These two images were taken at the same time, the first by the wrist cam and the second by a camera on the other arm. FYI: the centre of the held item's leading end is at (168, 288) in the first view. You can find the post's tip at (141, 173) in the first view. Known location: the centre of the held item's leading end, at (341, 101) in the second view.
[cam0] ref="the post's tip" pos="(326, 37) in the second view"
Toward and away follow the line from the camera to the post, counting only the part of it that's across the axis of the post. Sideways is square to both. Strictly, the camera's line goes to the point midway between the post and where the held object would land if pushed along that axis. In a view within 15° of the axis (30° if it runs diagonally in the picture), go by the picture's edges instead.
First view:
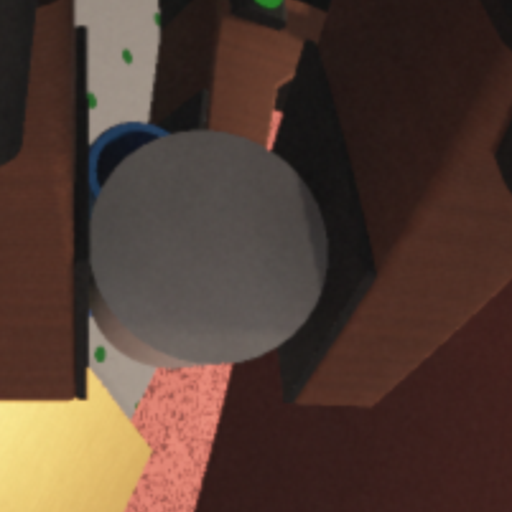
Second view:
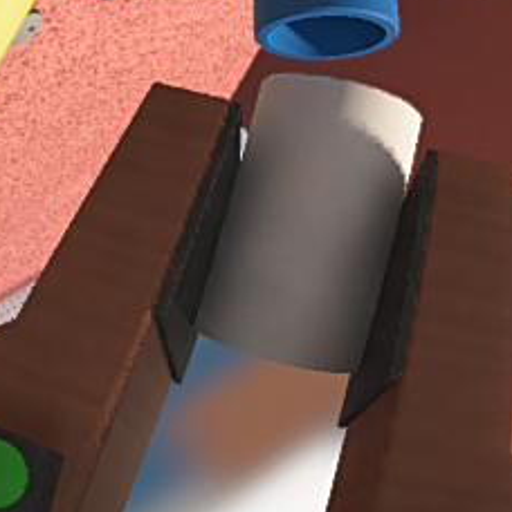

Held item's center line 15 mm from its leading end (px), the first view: (189, 266)
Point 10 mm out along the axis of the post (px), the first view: (179, 146)
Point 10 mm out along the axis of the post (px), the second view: (331, 158)
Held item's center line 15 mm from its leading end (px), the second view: (304, 247)
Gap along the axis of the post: 2.3 mm
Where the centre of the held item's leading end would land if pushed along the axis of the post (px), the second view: (340, 79)
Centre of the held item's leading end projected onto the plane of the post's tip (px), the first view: (159, 290)
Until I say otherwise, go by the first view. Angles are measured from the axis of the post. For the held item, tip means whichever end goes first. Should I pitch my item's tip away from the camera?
No.
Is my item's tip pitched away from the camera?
Yes.
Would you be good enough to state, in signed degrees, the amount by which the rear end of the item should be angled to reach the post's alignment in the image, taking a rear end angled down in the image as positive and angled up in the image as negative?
+7.5°
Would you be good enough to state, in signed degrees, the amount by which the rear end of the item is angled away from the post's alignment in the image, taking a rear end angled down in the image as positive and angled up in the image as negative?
-7.5°
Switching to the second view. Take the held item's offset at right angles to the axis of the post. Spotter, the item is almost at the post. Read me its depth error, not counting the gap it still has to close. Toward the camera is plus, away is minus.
-12.6 mm
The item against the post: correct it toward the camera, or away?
toward the camera
